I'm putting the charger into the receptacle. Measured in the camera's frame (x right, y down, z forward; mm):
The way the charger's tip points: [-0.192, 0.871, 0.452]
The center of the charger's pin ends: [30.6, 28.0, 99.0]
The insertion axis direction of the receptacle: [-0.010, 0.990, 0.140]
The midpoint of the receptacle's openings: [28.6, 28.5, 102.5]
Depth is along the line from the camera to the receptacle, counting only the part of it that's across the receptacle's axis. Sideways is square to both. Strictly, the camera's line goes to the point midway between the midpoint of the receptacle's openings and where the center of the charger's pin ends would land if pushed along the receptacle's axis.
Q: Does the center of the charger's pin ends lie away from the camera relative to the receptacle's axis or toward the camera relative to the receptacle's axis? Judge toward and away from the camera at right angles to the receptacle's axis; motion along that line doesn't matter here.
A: Toward

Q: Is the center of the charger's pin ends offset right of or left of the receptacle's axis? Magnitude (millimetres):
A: Right, 2.8 mm

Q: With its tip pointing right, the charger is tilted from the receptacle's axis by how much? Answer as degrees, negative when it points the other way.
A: -16

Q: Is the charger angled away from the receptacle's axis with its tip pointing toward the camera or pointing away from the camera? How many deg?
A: Away, 15°
